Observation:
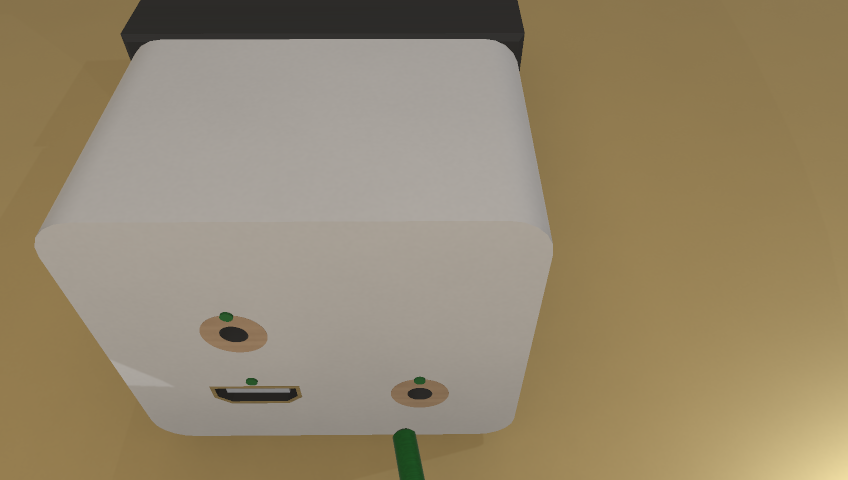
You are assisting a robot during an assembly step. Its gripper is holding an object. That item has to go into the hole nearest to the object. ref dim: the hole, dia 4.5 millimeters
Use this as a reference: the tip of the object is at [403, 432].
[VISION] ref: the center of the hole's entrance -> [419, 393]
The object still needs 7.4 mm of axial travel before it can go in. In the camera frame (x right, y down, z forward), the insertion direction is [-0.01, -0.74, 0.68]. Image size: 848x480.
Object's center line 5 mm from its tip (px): [408, 459]
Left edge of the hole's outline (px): [407, 393]
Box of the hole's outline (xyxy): [407, 387, 432, 399]
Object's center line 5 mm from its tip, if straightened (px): [403, 461]
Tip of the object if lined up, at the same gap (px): [420, 433]
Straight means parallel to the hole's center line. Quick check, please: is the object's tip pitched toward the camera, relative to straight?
No
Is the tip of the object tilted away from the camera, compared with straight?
Yes
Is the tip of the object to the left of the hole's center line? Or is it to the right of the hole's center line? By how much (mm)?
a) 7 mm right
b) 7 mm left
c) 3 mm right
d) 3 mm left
d
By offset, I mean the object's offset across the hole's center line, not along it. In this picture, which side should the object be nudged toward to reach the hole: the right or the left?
It should be nudged toward the right.
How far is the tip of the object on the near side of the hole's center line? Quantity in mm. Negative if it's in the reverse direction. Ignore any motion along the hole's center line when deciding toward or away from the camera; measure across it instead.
0
